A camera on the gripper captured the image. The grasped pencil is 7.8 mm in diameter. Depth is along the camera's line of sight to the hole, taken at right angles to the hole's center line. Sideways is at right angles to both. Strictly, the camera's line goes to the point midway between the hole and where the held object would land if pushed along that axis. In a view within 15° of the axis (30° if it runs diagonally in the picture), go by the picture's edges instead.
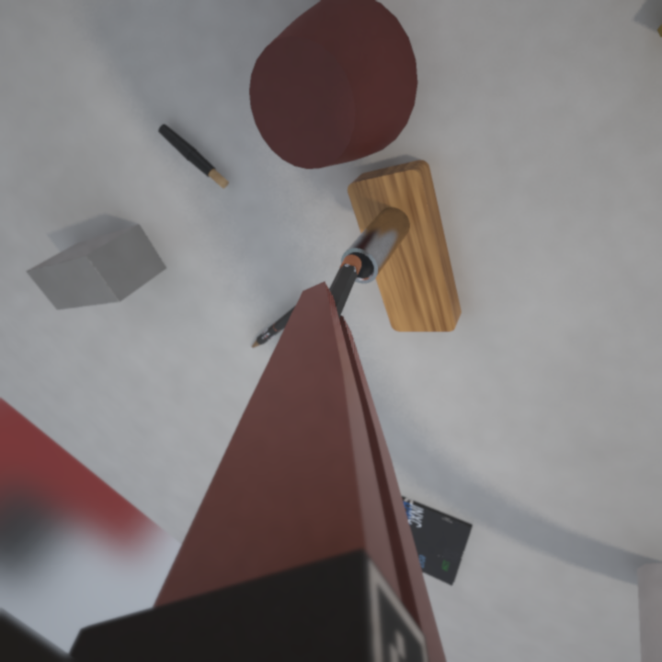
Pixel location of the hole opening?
x=359, y=266
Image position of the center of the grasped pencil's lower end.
x=352, y=262
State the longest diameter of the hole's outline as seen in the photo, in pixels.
30 px
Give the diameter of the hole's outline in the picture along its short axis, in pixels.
23 px
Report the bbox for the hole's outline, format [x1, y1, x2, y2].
[345, 253, 372, 279]
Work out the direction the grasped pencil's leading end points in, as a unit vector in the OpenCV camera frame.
[0.24, -0.55, 0.80]
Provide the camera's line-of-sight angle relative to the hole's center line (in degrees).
39°
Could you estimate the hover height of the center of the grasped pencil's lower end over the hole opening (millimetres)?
6.4 mm
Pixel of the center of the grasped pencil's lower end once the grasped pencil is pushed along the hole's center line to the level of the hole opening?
x=358, y=255
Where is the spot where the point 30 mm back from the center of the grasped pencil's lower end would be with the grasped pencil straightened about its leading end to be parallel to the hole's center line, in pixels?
x=319, y=302
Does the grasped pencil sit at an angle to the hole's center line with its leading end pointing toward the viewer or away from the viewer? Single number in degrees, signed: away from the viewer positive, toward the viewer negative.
12
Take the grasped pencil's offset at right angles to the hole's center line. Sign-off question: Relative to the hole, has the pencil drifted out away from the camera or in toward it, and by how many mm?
In toward the camera, 4.6 mm
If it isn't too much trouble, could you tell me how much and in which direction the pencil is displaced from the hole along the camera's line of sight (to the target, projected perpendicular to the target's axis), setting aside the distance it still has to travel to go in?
4.6 mm toward the camera
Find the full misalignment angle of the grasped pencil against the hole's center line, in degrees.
14°
